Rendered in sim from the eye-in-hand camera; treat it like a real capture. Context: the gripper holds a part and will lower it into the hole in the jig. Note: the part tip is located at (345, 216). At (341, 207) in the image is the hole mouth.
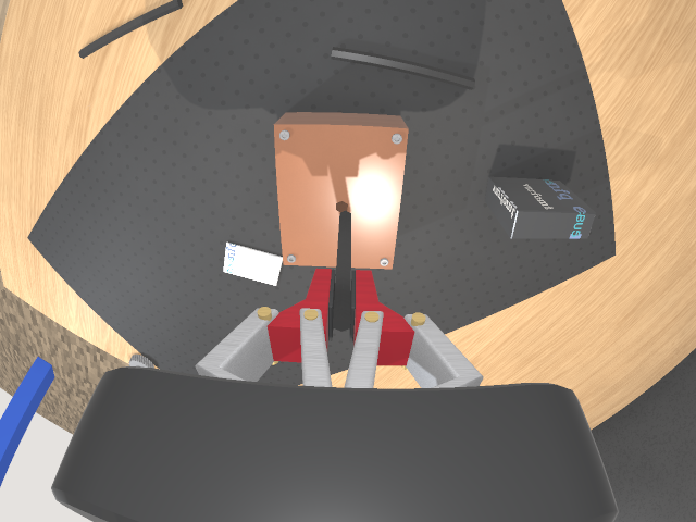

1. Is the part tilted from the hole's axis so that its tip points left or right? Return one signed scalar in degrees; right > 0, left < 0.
0
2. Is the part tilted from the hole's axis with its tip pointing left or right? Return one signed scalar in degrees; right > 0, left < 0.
0
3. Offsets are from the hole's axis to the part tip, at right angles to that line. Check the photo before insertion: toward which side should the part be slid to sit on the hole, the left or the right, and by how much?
The left, 2.3 mm
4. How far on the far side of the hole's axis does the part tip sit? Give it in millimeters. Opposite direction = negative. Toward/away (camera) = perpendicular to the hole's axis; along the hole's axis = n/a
4.4
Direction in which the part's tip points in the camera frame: [0.01, -0.58, 0.82]
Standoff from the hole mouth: 2.3 mm
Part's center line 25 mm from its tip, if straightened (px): (344, 240)
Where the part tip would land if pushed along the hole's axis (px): (345, 214)
